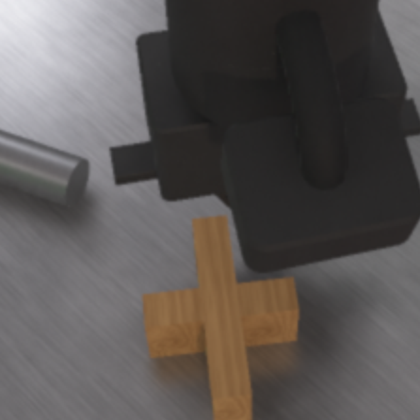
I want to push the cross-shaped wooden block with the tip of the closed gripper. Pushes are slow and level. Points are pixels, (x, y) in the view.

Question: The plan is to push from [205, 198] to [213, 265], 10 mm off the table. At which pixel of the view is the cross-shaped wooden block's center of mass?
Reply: [221, 318]

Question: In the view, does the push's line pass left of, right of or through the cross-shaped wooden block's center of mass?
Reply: Through it

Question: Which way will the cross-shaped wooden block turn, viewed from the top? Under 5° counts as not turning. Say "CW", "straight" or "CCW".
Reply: straight
